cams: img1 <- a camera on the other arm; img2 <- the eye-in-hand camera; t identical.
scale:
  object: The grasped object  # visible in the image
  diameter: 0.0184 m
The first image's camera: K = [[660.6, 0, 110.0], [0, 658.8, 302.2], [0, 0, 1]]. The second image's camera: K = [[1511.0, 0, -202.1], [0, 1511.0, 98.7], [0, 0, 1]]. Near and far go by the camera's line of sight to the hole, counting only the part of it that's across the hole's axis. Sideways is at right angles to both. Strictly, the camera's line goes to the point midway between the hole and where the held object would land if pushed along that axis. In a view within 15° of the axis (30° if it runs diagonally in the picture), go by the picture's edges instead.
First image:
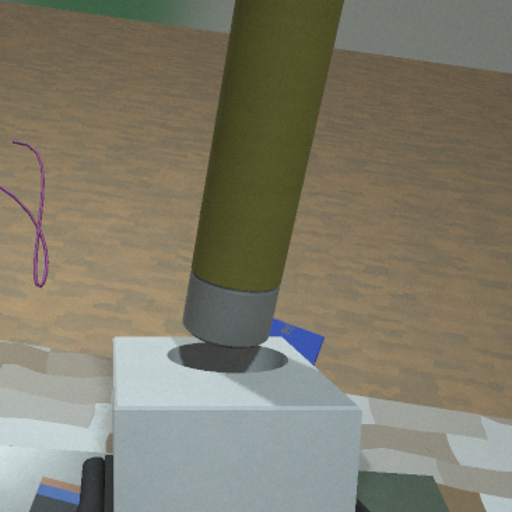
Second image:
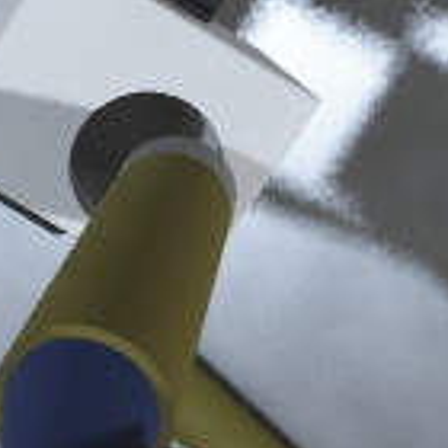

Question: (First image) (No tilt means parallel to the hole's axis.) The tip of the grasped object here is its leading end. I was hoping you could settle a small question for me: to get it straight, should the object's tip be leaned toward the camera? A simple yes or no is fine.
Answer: Yes

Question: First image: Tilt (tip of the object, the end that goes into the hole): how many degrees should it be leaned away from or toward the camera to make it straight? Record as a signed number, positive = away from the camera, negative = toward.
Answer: -11°

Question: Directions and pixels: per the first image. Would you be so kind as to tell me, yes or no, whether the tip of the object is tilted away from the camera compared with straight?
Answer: Yes

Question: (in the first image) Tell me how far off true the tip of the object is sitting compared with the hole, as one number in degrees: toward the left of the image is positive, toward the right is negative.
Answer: 8°

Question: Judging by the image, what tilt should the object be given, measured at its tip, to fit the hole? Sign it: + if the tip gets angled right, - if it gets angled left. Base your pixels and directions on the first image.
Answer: 8°

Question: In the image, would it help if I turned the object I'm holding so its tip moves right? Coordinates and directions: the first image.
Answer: Yes

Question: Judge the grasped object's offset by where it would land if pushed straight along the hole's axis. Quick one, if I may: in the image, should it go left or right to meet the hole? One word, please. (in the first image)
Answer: right

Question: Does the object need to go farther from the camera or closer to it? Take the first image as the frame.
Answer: Closer to the camera, by 5 mm.

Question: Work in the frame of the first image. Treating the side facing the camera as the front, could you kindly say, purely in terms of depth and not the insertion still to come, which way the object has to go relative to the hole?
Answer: Toward the front
